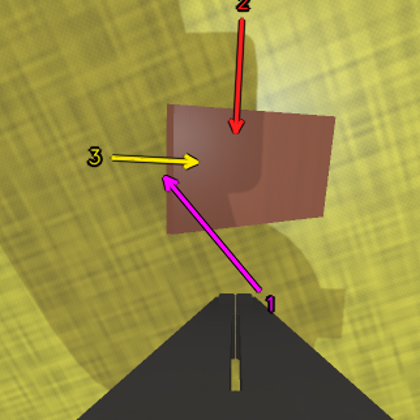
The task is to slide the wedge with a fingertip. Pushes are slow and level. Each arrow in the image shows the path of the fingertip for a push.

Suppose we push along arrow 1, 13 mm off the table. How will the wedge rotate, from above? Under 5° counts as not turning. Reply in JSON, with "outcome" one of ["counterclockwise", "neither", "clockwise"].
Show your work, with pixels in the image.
The push goes from [259, 290] to [165, 177].
In the image, it goes mostly up.
The center of mass is at [235, 166].
The push's line passes left of the center of mass.
Pushing up, left of the center of mass, turns it clockwise.
Answer: {"outcome": "clockwise"}
